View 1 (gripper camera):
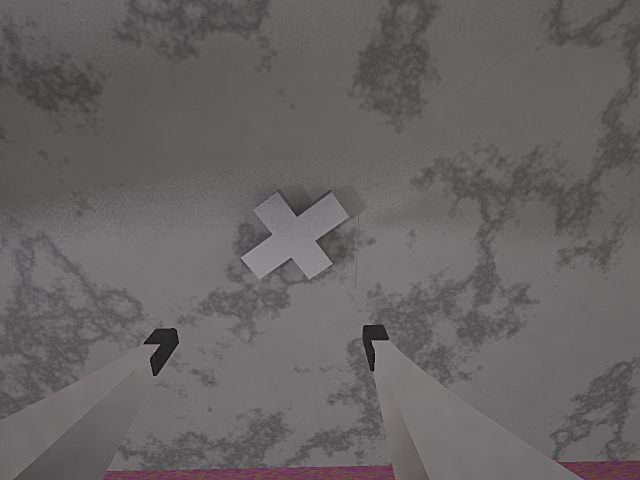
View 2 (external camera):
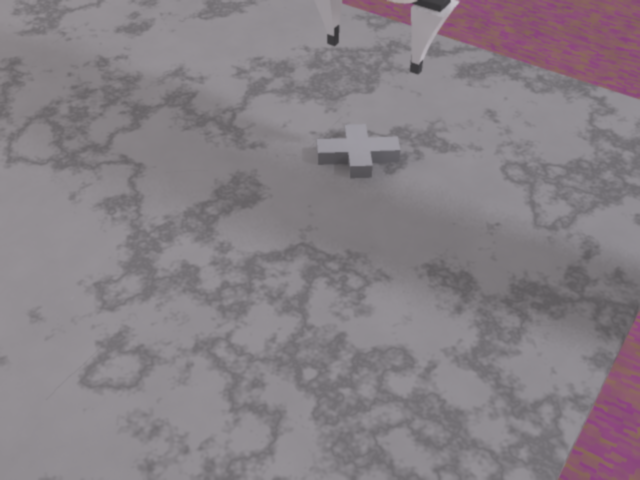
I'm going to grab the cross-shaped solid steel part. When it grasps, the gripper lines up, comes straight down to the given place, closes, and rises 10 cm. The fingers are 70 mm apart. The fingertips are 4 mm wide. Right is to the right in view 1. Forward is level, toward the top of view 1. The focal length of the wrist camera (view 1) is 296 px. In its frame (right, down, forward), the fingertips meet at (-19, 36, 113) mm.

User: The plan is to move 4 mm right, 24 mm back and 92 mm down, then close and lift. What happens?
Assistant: The fingers miss it, and close on air.

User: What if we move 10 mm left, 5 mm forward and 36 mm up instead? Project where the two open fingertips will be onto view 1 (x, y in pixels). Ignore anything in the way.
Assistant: (73, 406) and (346, 400)

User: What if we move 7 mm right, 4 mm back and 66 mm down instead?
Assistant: (238, 272) and (355, 271)
